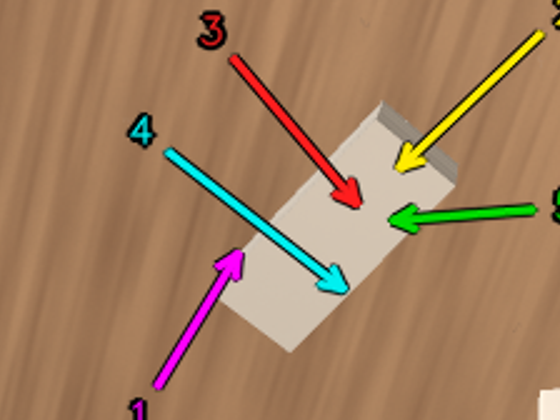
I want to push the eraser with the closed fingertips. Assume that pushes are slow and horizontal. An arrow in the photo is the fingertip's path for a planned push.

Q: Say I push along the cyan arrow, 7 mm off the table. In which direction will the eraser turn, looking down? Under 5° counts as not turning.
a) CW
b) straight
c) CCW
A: c

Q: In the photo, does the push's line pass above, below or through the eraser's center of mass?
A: Below it

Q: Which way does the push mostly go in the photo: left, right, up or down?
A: right
